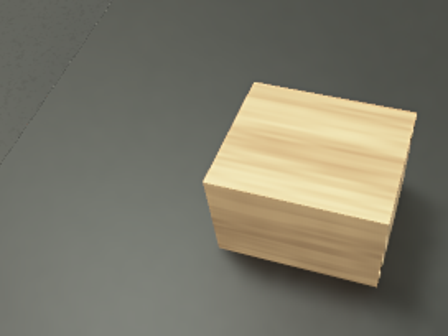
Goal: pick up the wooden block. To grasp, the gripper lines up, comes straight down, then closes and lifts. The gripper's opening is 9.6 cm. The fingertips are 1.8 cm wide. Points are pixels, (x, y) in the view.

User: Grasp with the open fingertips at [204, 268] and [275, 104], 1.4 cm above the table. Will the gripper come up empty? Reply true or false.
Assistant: false
